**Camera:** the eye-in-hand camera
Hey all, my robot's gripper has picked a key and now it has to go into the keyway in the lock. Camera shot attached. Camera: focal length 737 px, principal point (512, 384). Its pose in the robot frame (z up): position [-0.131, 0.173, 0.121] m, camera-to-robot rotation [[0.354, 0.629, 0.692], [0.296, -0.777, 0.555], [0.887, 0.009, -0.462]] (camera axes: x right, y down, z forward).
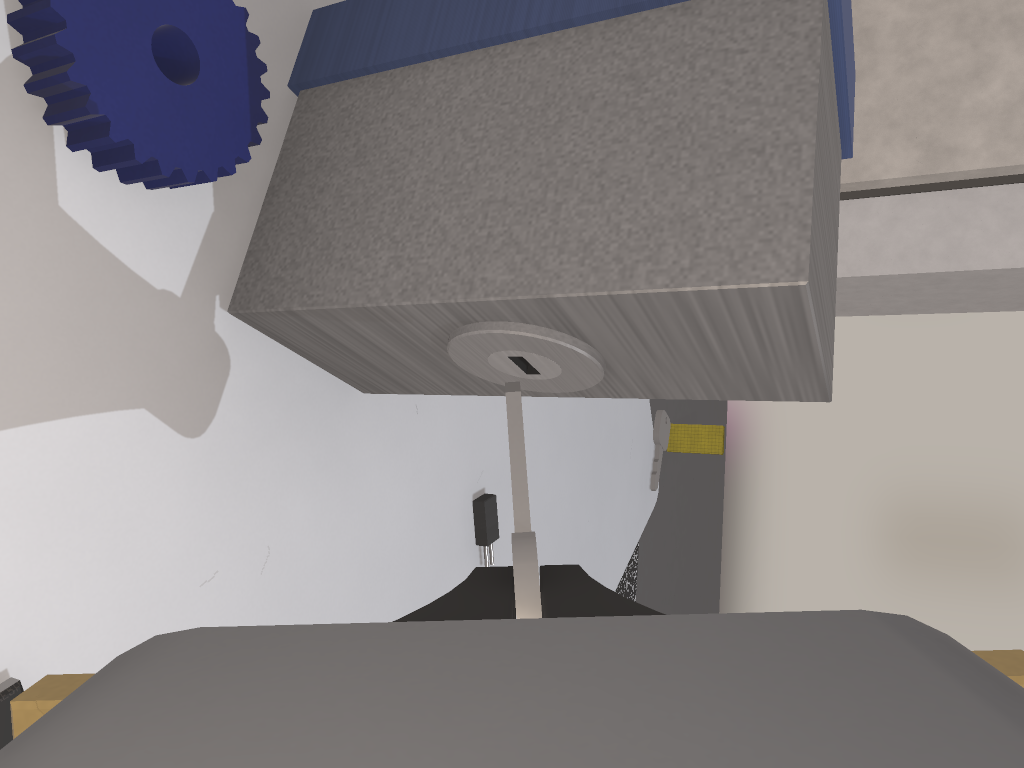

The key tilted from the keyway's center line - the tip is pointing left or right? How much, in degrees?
Left, 13 degrees
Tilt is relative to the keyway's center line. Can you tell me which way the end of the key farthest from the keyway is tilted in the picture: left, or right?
Right
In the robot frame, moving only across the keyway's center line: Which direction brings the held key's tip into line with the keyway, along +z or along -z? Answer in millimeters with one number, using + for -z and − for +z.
5.2
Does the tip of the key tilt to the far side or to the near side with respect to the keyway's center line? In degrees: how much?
Far side, 5 degrees
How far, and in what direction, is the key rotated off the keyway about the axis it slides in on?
24 degrees clockwise
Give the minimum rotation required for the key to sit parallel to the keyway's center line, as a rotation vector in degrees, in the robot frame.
[14, 4, -2]
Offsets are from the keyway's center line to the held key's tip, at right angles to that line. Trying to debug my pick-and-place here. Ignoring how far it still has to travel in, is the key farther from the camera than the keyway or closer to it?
Closer
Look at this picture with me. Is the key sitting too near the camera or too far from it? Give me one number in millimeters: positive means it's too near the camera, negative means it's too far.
+13.5 mm
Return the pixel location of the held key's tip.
(512, 384)
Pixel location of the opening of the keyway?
(524, 365)
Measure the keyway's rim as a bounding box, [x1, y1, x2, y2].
[506, 356, 541, 374]
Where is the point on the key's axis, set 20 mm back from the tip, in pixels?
(520, 500)
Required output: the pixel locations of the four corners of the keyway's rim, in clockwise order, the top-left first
(506, 356), (522, 356), (541, 374), (526, 374)
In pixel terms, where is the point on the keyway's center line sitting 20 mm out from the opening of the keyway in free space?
(505, 467)
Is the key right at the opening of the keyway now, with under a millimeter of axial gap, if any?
No
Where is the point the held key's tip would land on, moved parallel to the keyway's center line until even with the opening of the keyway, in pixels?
(521, 337)
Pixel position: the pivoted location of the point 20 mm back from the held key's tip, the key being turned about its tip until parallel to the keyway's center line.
(490, 500)
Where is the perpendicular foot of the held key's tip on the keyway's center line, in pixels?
(516, 408)
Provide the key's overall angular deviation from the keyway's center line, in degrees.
14 degrees
